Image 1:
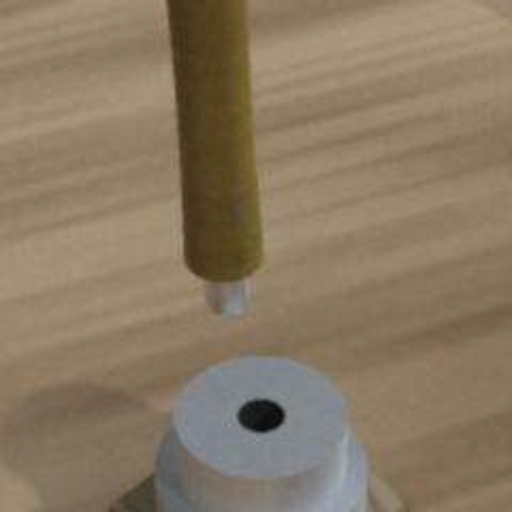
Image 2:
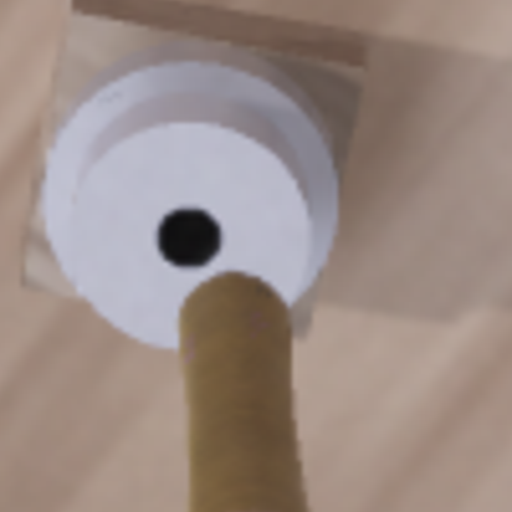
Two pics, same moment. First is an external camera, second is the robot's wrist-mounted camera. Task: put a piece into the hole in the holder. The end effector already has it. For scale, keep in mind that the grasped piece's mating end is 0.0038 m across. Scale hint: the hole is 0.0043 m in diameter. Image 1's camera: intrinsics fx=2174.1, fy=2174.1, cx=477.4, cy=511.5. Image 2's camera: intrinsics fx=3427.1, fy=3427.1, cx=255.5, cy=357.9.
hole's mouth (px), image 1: (261, 415)
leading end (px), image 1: (227, 305)
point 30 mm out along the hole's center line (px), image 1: (262, 155)
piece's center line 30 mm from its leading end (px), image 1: (208, 17)
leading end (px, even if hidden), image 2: (231, 293)
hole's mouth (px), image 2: (189, 238)
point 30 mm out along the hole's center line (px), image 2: (179, 416)
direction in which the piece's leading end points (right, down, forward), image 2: [-0.03, -0.35, 0.94]
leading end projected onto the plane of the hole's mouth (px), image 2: (232, 223)
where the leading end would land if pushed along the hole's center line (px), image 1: (228, 410)
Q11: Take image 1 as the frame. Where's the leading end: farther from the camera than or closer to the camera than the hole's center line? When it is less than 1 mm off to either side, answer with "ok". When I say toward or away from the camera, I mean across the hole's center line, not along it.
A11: ok
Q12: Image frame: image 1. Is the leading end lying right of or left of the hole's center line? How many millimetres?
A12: left, 3.0 mm
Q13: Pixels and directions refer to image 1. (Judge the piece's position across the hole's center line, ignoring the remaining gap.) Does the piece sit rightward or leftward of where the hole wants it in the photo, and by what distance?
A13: Leftward, 3.0 mm
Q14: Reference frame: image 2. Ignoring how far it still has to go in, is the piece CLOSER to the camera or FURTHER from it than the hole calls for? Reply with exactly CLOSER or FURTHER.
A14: CLOSER
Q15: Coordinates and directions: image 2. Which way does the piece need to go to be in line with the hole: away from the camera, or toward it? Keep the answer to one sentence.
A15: It needs to go away from the camera.
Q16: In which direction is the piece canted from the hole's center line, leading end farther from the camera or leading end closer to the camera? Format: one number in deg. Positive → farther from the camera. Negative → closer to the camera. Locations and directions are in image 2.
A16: 2
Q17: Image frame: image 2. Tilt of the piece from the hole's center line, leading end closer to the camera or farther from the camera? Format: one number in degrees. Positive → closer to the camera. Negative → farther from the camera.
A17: -2
